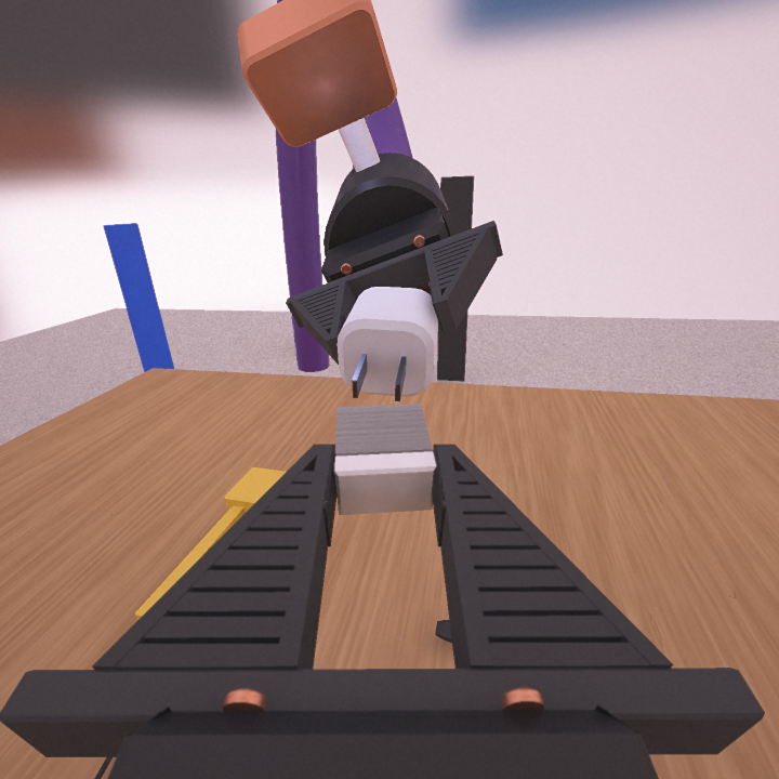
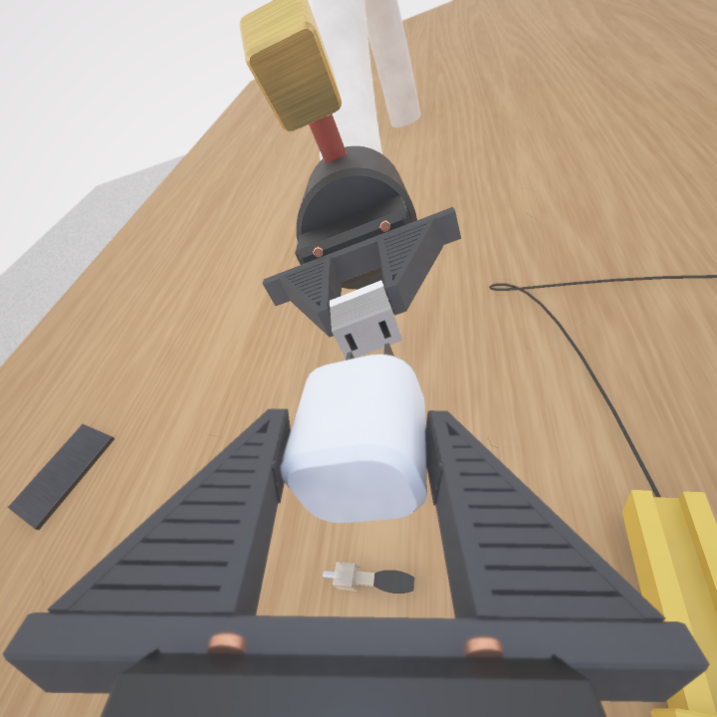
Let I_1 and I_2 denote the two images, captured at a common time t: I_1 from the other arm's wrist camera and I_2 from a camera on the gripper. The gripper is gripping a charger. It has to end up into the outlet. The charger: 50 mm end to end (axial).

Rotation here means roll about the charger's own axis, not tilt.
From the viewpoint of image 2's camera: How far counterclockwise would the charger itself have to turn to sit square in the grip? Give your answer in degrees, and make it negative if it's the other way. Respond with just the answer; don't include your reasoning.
-21
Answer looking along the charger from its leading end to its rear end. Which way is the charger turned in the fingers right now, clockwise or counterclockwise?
clockwise
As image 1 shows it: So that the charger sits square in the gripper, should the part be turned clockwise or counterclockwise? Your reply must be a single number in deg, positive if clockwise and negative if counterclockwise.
-21
